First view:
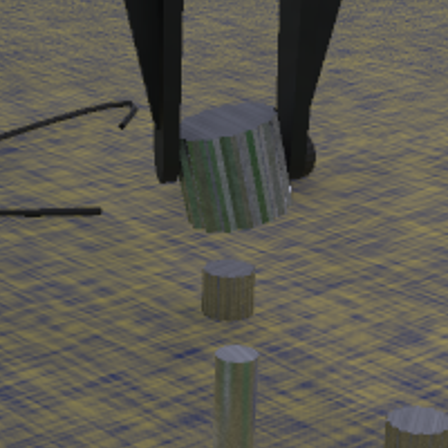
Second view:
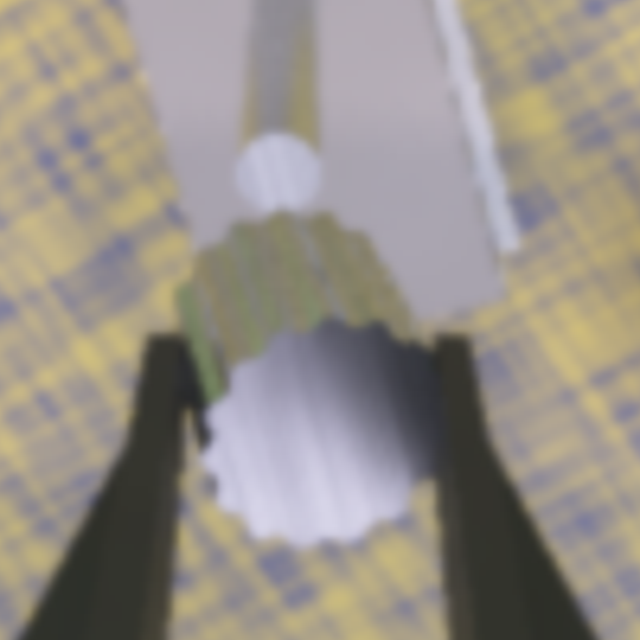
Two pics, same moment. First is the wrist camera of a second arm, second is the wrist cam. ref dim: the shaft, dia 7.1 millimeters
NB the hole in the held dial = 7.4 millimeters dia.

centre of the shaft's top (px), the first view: [236, 353]
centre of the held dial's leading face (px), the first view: [240, 211]
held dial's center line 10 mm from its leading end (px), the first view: [228, 148]
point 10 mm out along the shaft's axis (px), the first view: [239, 296]
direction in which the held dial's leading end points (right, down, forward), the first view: [0.20, 0.83, 0.52]
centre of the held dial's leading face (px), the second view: [281, 313]
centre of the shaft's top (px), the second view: [278, 173]
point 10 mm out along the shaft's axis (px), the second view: [276, 233]
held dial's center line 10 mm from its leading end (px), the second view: [313, 394]
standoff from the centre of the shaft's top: 2.5 cm
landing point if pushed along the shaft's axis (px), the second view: [285, 151]
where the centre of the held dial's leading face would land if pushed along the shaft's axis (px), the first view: [235, 358]
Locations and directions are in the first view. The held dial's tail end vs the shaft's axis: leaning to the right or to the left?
left
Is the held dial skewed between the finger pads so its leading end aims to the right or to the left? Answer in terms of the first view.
right
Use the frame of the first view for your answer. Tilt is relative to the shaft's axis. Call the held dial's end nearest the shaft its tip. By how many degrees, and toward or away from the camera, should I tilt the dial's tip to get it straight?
3 degrees, toward the camera.
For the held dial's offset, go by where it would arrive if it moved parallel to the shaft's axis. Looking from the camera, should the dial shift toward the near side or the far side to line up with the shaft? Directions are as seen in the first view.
Far side
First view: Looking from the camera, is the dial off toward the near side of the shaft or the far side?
Near side
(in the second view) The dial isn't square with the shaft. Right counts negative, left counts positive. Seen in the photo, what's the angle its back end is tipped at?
-13°
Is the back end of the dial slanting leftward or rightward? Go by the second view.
It slants rightward.
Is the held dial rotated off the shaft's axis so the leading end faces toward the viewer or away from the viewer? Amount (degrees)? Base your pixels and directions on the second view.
away, 1°
